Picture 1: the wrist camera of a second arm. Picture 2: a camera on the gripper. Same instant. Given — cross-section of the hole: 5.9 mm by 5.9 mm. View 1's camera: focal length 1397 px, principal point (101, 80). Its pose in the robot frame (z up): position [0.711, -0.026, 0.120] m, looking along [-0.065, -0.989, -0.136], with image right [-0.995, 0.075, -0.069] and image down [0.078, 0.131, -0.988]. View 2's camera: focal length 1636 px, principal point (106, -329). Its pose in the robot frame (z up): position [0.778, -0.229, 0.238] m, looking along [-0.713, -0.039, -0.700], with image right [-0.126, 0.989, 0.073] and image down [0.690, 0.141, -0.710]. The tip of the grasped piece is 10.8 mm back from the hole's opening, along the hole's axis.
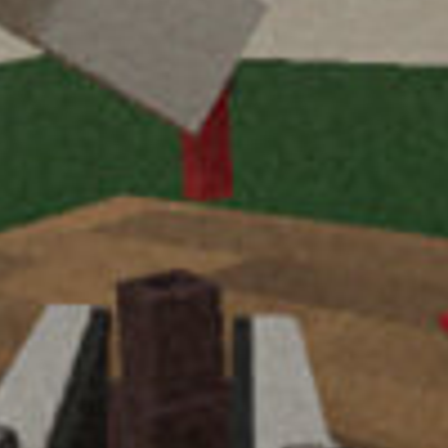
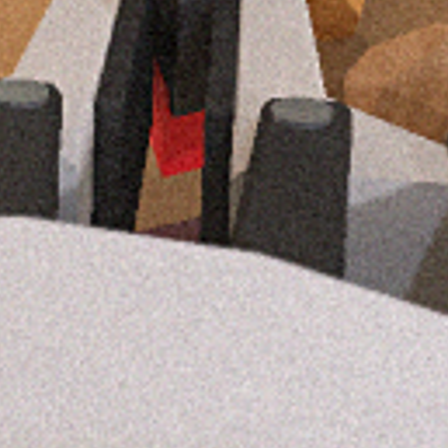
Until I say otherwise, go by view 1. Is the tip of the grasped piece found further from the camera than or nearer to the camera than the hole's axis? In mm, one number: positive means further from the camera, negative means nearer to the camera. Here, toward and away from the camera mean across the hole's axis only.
+4.6

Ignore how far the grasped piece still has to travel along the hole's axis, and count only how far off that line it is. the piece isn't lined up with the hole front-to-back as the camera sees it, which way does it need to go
forward, toward the camera

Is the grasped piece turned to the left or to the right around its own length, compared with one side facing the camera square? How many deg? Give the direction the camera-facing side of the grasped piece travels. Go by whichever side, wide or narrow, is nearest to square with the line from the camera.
Can't tell exactly from this view: somewhere between 0 degrees and 58 degrees right. A closer look or another angle would help.

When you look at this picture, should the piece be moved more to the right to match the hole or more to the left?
left

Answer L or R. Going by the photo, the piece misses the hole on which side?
R

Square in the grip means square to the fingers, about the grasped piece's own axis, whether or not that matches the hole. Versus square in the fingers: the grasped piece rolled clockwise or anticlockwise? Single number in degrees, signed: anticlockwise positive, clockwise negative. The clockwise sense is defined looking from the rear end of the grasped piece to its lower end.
+21

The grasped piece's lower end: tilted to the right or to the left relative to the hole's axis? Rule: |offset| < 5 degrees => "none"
none

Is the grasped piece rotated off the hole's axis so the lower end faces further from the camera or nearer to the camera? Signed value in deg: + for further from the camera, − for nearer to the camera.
-4
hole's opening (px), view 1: (167, 281)
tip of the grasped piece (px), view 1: (209, 197)
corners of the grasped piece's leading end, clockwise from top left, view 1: (184, 198), (215, 193), (234, 197), (202, 201)
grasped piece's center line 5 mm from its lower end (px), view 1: (207, 163)
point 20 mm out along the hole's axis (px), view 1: (158, 143)
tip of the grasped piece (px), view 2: (178, 152)
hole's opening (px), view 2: (195, 265)
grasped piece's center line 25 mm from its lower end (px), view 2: (185, 20)
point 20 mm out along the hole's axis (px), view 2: (217, 175)
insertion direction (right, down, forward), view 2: [-0.07, 0.71, 0.70]
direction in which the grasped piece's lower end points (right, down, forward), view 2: [0.00, 0.72, 0.69]
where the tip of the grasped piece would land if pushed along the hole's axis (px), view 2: (168, 200)
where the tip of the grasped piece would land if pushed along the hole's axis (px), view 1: (213, 270)
